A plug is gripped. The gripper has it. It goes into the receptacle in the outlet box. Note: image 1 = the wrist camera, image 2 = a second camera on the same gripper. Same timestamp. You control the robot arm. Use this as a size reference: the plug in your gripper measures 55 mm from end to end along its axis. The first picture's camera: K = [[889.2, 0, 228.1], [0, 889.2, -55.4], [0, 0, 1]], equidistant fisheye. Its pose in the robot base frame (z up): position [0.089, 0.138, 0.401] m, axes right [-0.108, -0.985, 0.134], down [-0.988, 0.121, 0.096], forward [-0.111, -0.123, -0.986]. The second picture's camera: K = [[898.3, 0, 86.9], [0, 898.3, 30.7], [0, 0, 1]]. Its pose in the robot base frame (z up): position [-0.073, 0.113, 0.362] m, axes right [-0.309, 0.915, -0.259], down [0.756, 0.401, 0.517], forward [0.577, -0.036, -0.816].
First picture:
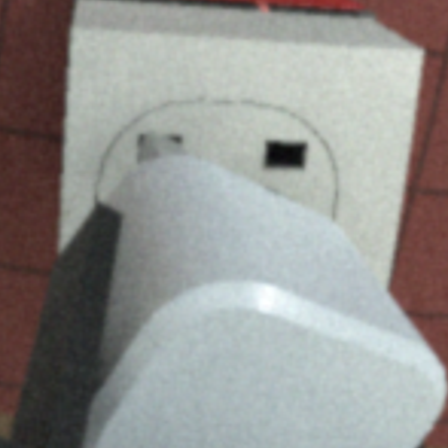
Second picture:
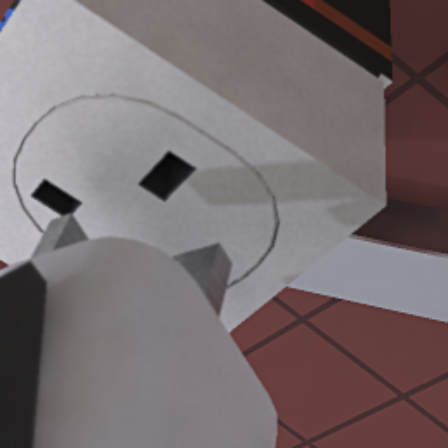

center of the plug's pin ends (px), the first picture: (188, 222)
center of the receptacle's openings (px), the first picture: (218, 203)
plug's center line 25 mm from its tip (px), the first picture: (218, 300)
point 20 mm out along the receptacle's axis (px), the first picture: (234, 251)
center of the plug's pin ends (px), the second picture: (160, 269)
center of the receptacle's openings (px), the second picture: (141, 203)
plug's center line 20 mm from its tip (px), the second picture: (125, 369)
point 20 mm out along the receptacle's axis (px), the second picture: (111, 297)
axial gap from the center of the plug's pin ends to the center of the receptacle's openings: 9.9 mm
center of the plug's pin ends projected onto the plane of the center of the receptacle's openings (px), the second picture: (172, 224)
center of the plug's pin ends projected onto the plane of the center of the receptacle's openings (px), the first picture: (183, 200)
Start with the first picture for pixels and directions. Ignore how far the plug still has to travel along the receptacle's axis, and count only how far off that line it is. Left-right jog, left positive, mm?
-5.7 mm
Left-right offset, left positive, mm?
5.7 mm
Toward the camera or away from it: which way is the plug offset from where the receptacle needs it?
Toward
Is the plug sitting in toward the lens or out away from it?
in
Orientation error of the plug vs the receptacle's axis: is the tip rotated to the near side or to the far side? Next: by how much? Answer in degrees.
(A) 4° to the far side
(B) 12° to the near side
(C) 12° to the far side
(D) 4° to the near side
D
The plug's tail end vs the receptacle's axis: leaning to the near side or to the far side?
far side
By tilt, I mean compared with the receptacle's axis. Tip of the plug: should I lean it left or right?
Right.
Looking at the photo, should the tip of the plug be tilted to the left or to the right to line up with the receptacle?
To the right.
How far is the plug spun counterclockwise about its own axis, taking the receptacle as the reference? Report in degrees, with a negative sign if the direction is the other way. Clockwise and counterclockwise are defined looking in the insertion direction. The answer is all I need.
-26
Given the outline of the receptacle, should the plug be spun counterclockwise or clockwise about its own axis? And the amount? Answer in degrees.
26° counterclockwise
